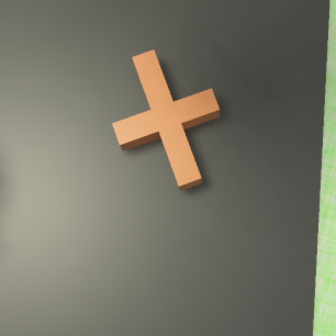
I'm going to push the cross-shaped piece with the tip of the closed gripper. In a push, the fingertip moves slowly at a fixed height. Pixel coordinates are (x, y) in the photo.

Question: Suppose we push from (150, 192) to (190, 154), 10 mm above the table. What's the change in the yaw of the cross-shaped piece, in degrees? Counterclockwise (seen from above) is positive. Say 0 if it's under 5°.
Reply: 24
